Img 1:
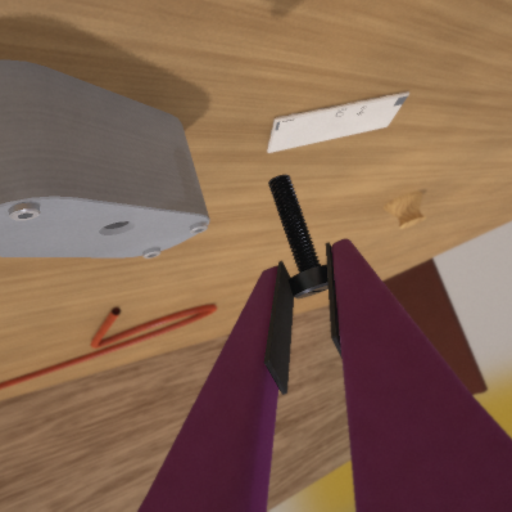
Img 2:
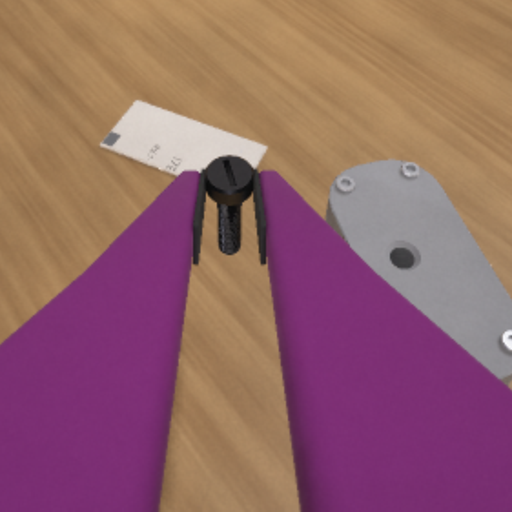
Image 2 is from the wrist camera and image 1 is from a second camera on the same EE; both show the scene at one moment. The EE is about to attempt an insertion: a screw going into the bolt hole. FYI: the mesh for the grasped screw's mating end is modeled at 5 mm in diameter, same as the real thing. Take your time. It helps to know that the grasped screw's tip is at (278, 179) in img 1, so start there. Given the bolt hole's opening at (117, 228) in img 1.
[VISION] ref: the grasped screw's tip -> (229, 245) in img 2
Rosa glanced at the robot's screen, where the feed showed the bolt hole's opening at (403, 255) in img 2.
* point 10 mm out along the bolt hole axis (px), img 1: (127, 271)
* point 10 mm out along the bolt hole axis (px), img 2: (411, 228)
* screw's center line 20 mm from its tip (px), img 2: (229, 187)
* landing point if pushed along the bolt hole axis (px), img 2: (229, 255)
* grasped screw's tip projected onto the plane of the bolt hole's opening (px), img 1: (273, 162)
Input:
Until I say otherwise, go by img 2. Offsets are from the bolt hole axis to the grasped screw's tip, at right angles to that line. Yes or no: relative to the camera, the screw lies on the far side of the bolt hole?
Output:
No
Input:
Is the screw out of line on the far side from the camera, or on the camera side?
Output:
On the camera side, 8.6 mm.
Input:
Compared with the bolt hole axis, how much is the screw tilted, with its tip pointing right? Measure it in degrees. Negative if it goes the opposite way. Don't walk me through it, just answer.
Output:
0
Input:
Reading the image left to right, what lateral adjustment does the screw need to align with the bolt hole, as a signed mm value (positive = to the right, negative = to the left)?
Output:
+36.8 mm
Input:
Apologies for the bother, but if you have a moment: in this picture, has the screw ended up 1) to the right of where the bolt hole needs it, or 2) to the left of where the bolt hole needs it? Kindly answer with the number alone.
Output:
2
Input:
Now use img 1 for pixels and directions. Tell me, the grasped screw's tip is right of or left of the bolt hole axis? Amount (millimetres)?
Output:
right, 35.0 mm
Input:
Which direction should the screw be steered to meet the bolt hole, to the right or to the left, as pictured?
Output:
It should be steered to the left.
